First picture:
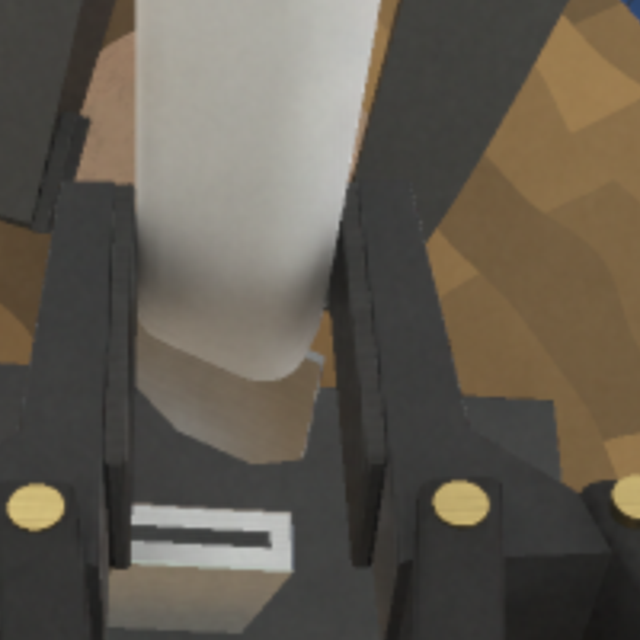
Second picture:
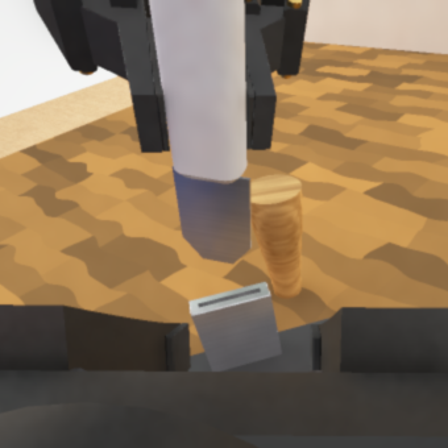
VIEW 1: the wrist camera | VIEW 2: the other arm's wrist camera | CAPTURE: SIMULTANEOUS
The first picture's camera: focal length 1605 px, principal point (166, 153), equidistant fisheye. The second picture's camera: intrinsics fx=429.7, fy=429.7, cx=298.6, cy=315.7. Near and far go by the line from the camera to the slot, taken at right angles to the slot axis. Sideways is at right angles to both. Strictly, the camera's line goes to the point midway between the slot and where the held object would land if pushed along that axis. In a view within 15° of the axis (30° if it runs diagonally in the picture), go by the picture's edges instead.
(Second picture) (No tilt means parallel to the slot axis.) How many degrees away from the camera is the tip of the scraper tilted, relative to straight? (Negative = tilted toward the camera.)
4.5°
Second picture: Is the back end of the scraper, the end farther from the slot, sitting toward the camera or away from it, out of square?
Toward the camera
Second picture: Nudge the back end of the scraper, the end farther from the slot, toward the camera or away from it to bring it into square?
Away from it
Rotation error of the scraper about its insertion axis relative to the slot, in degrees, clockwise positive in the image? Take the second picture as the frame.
+26.9
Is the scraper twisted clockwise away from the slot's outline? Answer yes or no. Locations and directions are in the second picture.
Yes
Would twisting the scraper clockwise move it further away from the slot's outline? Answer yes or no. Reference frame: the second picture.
Yes
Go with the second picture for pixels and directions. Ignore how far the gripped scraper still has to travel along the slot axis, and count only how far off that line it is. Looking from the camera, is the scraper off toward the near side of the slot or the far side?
Near side
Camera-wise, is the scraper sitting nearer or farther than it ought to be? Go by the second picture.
nearer
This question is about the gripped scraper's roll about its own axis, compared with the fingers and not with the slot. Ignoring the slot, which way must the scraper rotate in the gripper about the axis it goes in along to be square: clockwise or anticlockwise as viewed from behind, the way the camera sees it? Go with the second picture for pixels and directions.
anticlockwise
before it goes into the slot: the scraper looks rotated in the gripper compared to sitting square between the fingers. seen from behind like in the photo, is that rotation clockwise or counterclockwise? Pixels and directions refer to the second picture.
clockwise
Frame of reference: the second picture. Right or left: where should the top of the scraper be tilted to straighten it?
left
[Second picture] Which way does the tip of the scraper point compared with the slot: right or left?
Left
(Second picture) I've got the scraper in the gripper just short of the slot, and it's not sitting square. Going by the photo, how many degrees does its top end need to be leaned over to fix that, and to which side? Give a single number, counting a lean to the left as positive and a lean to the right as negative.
8.9°
